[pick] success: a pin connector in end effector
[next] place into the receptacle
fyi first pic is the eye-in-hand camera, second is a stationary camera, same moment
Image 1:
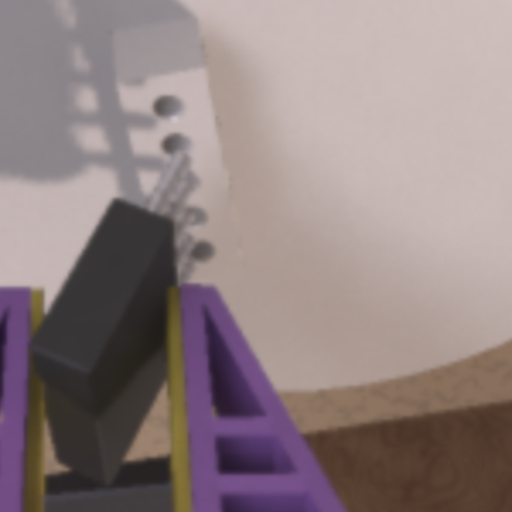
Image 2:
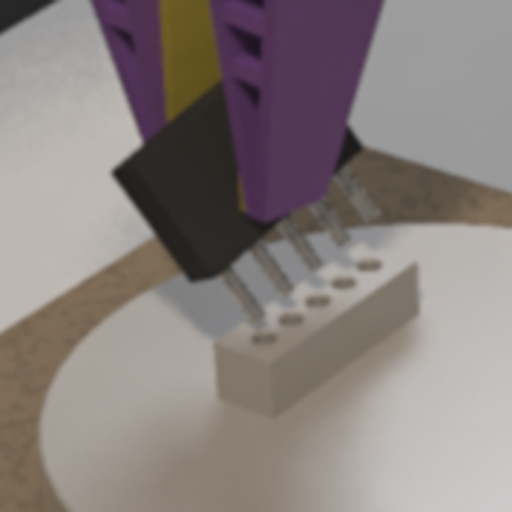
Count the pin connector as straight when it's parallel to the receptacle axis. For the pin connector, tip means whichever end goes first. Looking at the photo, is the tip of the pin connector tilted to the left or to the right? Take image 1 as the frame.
To the right.

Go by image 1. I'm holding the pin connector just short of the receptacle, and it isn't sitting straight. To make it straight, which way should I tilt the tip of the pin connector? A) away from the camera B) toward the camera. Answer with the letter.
A

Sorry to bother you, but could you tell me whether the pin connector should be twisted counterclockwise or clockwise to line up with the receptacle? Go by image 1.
Counterclockwise

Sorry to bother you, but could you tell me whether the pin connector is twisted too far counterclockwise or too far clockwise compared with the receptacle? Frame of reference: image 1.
Clockwise

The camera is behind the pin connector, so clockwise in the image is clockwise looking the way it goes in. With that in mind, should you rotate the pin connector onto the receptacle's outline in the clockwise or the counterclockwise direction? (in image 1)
Rotate it in the counterclockwise direction.
